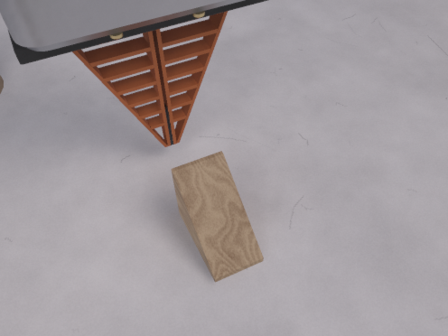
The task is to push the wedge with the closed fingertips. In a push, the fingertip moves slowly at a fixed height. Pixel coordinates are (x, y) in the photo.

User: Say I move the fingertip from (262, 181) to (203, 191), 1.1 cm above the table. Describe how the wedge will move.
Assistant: It slides, and turns counterclockwise by about 50° (seen from above).
